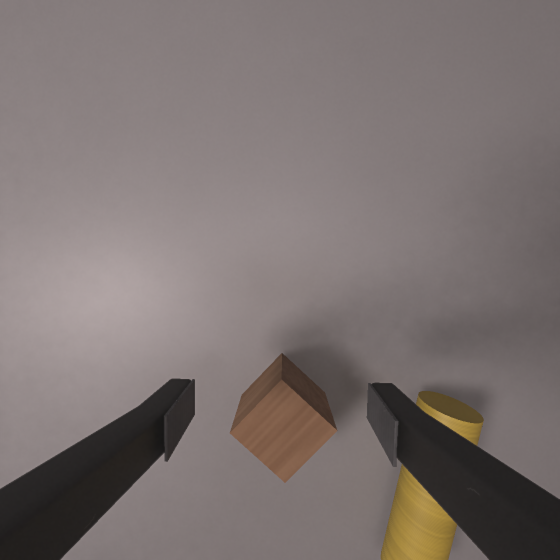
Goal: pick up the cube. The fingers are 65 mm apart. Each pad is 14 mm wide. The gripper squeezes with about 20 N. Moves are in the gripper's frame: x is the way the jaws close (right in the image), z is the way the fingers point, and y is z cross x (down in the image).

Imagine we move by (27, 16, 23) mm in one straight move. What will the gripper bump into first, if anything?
The cube

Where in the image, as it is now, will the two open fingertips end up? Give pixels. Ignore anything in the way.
(268, 406) and (406, 409)

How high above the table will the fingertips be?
28 mm

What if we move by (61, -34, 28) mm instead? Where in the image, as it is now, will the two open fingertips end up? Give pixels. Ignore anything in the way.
(342, 300) and (480, 303)

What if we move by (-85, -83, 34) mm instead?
(47, 195) and (178, 197)
